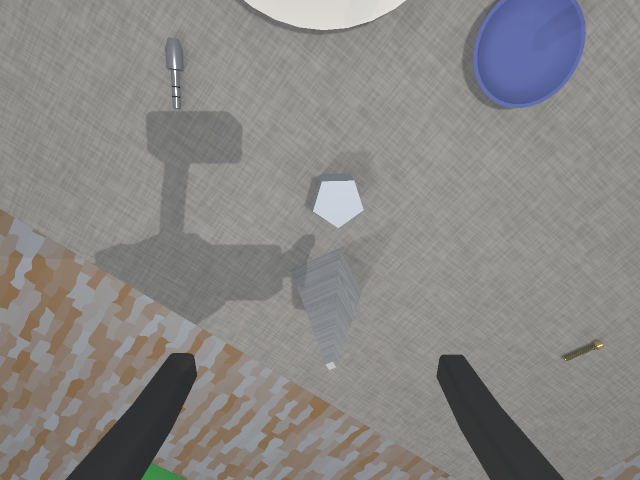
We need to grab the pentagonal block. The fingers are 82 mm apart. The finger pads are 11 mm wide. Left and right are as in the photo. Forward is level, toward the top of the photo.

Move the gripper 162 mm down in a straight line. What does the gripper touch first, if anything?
Nothing
